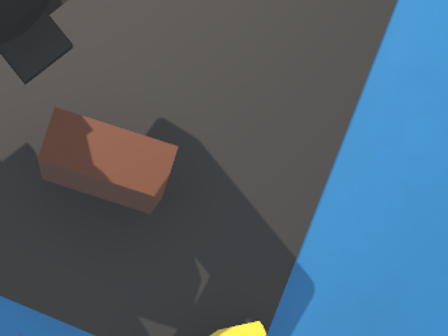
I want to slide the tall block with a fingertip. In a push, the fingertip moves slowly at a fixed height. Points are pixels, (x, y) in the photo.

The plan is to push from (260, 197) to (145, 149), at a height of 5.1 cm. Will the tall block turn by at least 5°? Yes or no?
Yes
